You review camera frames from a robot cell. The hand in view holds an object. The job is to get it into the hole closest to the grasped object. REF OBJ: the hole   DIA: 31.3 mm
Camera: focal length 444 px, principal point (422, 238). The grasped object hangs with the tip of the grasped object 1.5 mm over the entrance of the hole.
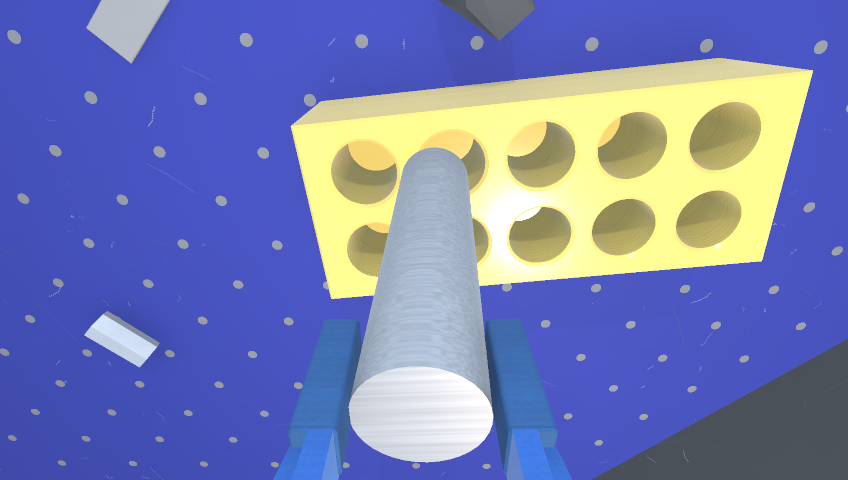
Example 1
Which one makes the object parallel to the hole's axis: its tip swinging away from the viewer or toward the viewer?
Away
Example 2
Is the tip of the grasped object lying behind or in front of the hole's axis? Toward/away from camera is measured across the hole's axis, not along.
Behind
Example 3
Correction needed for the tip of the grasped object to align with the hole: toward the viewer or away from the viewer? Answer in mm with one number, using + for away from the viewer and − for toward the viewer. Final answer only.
-4.9
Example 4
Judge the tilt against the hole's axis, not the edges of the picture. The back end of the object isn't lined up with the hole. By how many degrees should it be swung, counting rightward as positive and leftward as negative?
+3°
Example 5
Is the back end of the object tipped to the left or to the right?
left
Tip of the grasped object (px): (434, 179)
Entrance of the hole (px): (452, 165)
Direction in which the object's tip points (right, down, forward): [0.05, -0.51, 0.86]
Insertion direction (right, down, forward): [0.00, -0.44, 0.90]
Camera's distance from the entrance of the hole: 21.0 cm
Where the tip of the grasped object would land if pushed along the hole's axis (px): (434, 178)
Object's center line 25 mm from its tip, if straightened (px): (436, 198)
